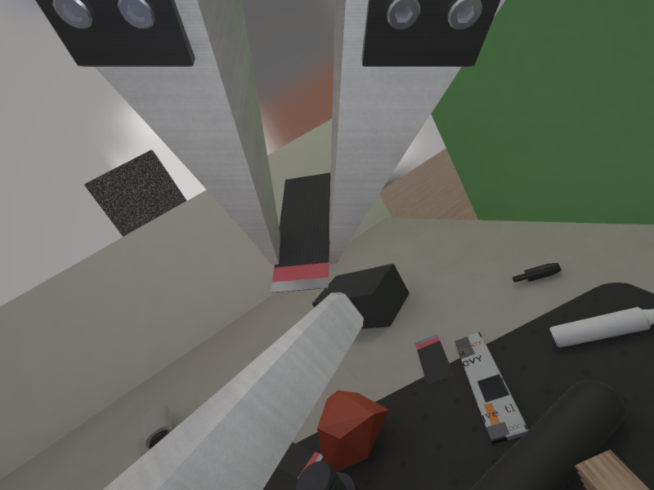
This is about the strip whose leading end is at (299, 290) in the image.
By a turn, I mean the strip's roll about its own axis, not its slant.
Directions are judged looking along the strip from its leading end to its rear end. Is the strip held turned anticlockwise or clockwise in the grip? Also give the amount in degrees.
15° anticlockwise

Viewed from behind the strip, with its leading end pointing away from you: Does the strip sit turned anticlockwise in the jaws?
No

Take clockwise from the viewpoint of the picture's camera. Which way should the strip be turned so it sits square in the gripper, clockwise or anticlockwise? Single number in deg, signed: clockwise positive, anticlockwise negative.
15
